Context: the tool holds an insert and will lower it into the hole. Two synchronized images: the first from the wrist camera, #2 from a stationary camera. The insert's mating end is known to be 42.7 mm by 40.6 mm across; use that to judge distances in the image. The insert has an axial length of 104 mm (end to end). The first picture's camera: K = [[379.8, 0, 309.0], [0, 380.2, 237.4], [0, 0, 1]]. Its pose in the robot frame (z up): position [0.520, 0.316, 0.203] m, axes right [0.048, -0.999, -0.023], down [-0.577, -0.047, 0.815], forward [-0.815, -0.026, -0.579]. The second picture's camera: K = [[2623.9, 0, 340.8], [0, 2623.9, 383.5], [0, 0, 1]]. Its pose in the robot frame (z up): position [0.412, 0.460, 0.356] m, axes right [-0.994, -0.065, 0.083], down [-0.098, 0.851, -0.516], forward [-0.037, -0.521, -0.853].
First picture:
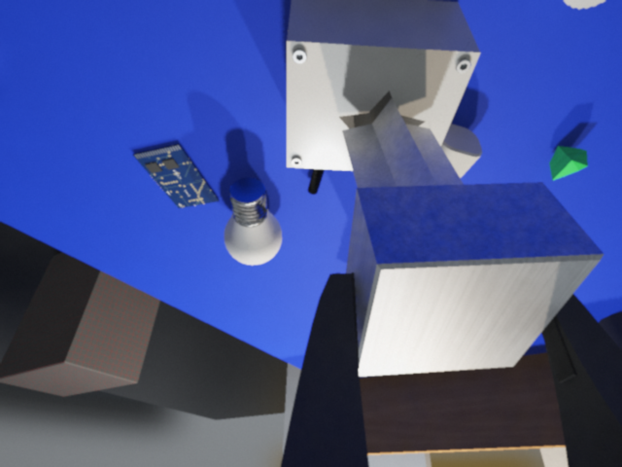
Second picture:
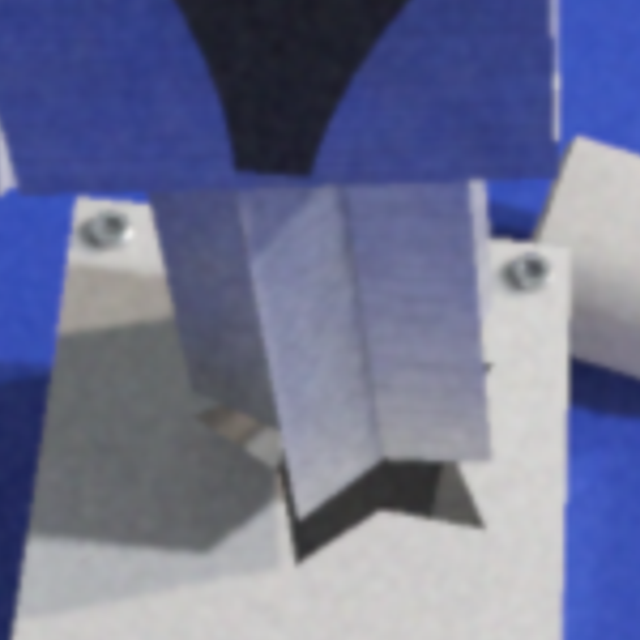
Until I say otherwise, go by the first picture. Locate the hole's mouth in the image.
[379, 130]
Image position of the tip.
[384, 142]
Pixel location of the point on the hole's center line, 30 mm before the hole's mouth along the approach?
[384, 173]
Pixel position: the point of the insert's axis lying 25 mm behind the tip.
[396, 171]
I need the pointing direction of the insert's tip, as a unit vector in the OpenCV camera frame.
[-0.07, -0.70, 0.71]
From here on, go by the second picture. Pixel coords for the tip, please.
[357, 386]
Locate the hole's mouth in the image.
[357, 432]
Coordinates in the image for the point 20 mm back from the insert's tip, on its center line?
[343, 292]
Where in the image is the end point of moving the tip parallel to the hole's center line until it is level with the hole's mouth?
[351, 423]
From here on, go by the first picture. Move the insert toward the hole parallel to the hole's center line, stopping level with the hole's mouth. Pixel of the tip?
[382, 129]
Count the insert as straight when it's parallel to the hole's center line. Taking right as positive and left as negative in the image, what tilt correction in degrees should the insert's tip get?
8°
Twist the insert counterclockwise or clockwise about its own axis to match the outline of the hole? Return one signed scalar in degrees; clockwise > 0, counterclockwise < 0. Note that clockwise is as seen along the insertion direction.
2
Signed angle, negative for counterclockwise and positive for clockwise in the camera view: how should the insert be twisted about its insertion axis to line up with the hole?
2°
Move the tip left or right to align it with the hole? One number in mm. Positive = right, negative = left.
-2
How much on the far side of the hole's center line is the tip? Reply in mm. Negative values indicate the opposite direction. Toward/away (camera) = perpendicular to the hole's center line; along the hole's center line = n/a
-1
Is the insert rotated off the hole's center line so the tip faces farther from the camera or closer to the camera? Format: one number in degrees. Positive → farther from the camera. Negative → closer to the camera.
8
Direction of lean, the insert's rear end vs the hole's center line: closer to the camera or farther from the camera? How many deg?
8° closer
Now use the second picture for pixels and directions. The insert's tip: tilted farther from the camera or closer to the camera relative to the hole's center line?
Closer
